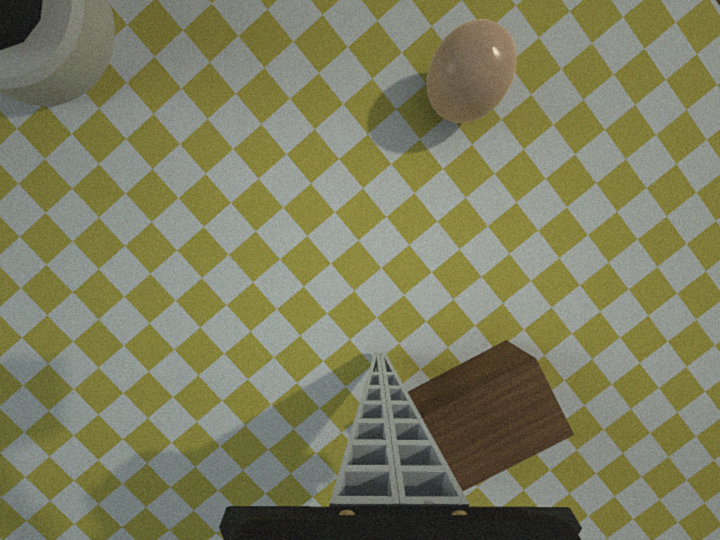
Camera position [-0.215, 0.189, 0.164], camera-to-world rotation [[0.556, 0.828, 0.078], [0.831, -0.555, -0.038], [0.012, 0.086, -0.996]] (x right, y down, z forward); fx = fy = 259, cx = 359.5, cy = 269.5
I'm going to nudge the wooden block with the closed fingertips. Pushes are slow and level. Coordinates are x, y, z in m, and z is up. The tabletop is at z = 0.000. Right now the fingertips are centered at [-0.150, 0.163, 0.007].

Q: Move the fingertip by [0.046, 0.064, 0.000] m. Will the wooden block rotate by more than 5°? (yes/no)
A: yes

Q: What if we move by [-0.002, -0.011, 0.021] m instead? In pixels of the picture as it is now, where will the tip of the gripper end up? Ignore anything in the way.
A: [363, 380]

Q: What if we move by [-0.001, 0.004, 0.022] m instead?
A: [389, 368]

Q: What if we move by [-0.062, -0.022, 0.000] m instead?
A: [293, 294]
